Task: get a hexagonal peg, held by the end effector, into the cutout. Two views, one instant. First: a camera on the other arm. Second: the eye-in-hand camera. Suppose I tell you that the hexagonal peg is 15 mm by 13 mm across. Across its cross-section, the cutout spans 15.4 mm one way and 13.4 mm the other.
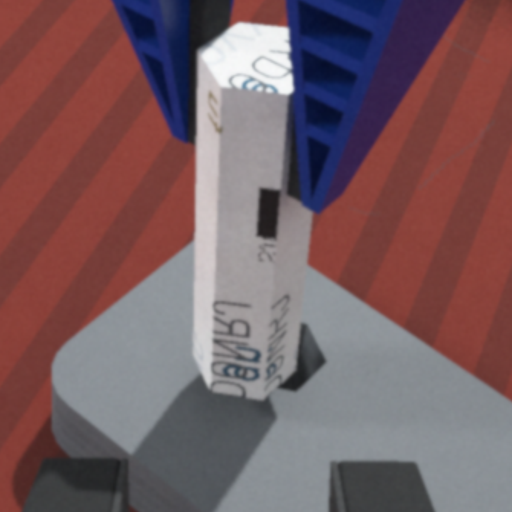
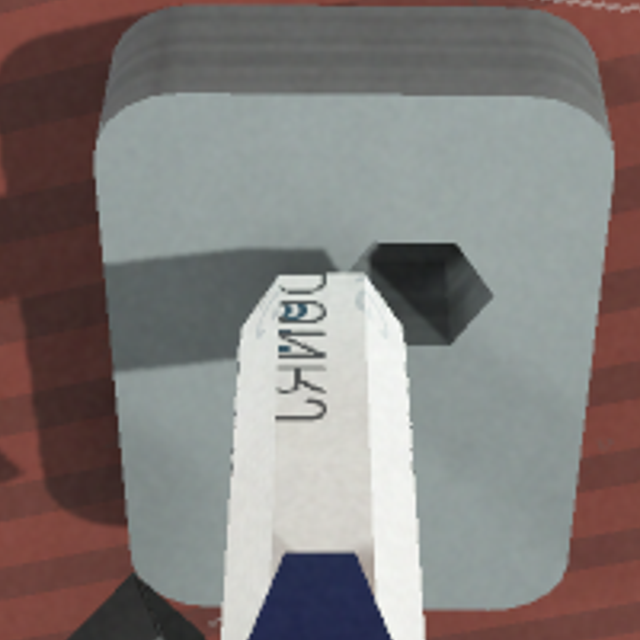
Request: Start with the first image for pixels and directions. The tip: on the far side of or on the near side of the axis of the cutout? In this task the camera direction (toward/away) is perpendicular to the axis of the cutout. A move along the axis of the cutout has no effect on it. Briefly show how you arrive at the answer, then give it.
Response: The first image: tip at [244, 362], cutout at [277, 352]
The second image: tip at [322, 330], cutout at [412, 295]
Let g be the gap along the axis, d the offset away from the first image's camera, and s the offset to the right in the first image
s ≈ -4.4 mm
In the first image it looks -2.6 mm out along the axis: 0.62 g + 0.78 d + 0.02 s = -2.6
In the second image it looks 2.9 mm out along the axis: 0.71 g - 0.31 d + 0.63 s = 2.9
Solving: g = 4.9 mm, d = -7.1 mm
So: near side
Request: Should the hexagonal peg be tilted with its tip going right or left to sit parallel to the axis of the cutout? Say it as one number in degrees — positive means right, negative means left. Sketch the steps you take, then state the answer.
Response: Tip at [244, 362]
50 mm back along its center line: [262, 72]
If it were straight, that would be at [296, 97]
The difference has a component of 39.3 px left
At about 8.75 px/mm, that's 39.3 / 8.75 = 4.5 mm
Its rear end leans asin(4.5 / 50) = 5° that way, so its tip points right
So: -5
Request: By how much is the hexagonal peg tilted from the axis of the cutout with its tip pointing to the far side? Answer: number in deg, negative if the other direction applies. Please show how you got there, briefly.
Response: Tip at [244, 362]
50 mm back along its center line: [262, 72]
If it were straight, that would be at [296, 97]
The difference has a component of 19.1 px to the far side
At about 5.64 px/mm, that's 19.1 / 5.64 = 3.4 mm
Its rear end leans asin(3.4 / 50) = 4° that way, so its tip points to the near side
So: -4
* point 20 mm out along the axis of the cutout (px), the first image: [297, 264]
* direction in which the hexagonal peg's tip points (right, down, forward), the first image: [-0.02, 0.69, 0.72]
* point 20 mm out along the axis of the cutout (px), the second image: [419, 468]
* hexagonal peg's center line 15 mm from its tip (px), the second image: [322, 449]
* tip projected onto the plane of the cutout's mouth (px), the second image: [323, 290]
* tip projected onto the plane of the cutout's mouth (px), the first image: [240, 382]
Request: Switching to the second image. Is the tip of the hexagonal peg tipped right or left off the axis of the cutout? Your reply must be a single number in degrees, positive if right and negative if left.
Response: -1
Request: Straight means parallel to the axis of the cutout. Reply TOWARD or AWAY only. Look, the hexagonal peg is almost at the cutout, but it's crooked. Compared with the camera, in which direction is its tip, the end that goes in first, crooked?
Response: AWAY
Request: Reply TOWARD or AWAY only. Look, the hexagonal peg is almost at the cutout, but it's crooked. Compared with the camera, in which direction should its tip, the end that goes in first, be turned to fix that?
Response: TOWARD
